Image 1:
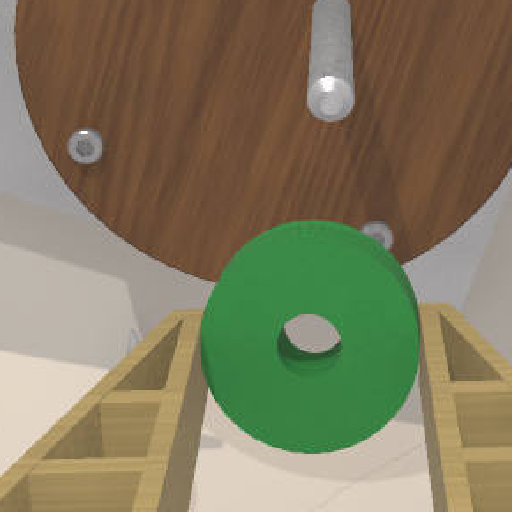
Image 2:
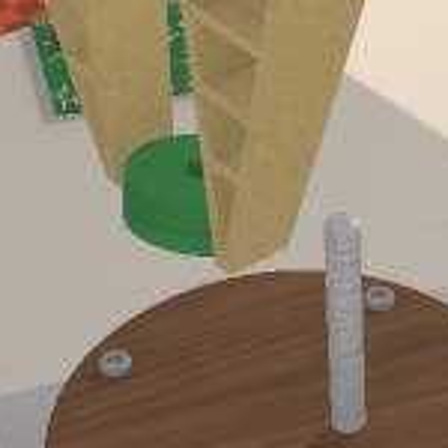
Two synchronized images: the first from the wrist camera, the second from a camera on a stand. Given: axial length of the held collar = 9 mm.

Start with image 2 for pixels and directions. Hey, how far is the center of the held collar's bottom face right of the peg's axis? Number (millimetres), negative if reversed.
-23.3
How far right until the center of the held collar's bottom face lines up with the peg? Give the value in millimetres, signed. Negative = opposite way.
23.3
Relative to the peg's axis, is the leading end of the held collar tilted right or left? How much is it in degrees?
left, 7 deg
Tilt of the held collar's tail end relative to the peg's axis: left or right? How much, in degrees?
right, 7 deg
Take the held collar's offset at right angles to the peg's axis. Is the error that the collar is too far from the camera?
No
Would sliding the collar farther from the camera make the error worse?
No
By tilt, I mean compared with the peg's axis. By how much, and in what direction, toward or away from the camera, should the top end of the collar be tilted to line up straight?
9° toward the camera
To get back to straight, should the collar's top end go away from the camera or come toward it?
Toward
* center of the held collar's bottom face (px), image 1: (314, 323)
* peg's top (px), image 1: (330, 102)
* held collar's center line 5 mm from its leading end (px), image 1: (311, 335)
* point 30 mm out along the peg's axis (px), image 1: (329, 189)
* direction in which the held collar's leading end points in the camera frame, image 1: [0.04, -0.07, 1.00]
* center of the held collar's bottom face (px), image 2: (206, 216)
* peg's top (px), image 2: (341, 217)
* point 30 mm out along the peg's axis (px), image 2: (337, 76)
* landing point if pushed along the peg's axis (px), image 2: (211, 272)
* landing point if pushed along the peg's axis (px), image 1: (315, 280)
